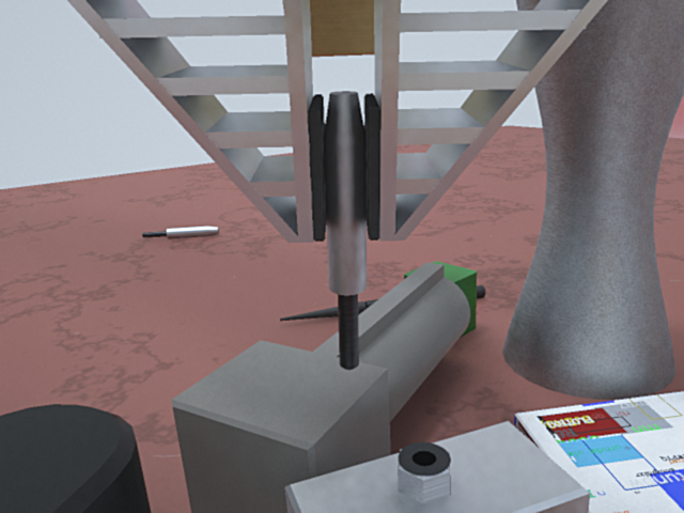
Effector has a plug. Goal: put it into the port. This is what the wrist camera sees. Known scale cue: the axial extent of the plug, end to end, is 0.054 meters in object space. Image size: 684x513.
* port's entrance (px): (424,458)
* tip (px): (349,366)
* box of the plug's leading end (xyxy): [342, 362, 356, 370]
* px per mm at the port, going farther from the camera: 3.6
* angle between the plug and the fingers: 0.0°
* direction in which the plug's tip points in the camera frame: [0.02, 0.92, 0.40]
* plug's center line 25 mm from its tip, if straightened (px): (341,249)
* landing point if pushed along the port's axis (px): (351,409)
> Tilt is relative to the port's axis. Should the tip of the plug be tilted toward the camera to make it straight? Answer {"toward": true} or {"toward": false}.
{"toward": true}
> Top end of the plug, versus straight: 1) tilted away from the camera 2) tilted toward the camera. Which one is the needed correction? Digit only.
1
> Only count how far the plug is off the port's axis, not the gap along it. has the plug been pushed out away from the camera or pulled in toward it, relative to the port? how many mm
pushed out away from the camera, 16.6 mm
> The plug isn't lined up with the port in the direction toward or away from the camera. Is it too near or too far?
Too far
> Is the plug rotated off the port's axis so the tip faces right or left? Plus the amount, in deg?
2.4° left
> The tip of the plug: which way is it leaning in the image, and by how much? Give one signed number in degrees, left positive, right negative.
2.4°
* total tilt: 5.3°
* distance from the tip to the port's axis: 21.5 mm
